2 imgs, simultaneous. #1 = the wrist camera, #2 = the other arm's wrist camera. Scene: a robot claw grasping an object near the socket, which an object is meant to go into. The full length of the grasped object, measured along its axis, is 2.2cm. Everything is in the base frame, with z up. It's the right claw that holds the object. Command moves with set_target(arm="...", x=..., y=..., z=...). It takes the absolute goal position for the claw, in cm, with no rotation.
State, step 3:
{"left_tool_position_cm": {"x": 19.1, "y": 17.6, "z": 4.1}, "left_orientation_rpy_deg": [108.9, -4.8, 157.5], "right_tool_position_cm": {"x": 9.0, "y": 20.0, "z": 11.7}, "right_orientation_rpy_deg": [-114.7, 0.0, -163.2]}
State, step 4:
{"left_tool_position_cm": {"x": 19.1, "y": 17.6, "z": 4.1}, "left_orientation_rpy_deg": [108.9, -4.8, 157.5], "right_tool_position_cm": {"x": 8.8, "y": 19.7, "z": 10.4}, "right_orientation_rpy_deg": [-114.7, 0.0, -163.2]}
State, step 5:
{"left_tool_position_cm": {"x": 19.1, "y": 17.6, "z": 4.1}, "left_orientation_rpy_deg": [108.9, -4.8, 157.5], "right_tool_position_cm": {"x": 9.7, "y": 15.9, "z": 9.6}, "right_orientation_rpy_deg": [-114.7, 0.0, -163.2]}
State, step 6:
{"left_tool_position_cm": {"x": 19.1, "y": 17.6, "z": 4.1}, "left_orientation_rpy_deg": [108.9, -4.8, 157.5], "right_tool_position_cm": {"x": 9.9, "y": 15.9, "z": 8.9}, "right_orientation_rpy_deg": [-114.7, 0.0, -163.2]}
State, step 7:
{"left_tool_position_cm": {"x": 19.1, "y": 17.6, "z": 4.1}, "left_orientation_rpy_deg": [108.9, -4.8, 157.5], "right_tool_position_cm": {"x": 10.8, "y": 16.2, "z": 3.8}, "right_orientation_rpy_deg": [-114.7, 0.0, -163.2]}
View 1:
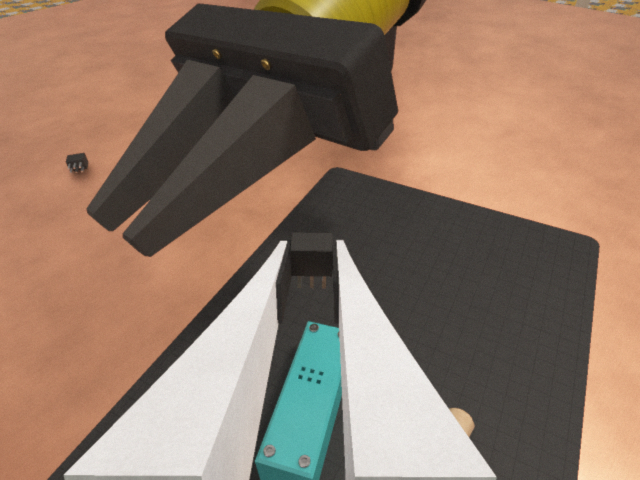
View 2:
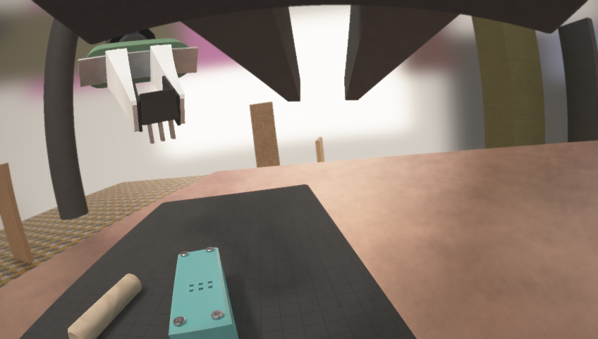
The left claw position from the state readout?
{"x": 19.1, "y": 17.6, "z": 4.1}

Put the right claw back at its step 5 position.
set_target(arm="right", x=9.7, y=15.9, z=9.6)

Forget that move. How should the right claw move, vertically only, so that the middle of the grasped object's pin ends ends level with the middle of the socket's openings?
set_target(arm="right", x=10.8, y=16.2, z=-3.7)
